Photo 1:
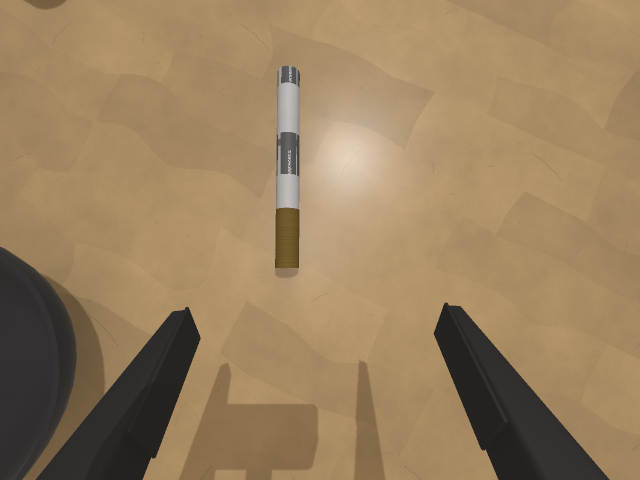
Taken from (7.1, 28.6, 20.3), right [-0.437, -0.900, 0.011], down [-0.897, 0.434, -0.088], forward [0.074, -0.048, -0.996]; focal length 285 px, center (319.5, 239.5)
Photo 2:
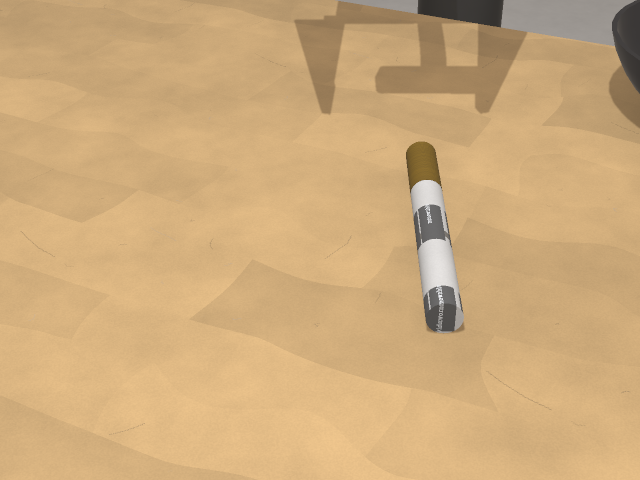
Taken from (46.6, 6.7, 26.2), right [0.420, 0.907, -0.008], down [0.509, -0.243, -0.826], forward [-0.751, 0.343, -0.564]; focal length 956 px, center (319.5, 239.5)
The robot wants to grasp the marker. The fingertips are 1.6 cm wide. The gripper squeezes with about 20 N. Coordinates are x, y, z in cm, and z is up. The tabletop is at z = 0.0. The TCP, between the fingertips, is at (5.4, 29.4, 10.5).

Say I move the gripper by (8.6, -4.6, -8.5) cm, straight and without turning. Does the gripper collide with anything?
No
